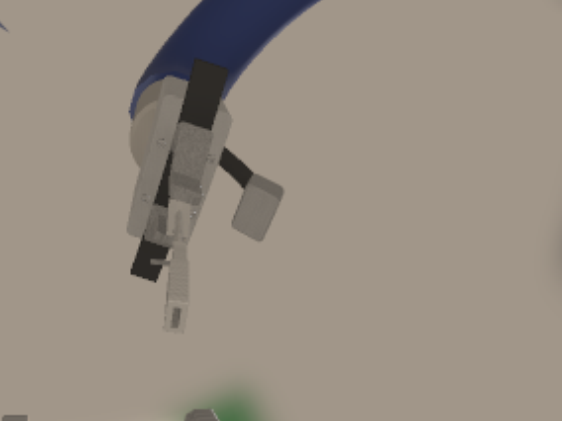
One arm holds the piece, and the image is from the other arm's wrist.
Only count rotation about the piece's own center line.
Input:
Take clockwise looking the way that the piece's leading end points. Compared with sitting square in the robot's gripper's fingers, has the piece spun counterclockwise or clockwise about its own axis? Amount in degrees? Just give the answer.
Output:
Clockwise, 14°
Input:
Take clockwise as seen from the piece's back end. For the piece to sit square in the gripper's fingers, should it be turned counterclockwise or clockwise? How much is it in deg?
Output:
Counterclockwise, 14°
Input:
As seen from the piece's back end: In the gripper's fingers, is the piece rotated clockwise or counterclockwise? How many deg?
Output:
Clockwise, 14°
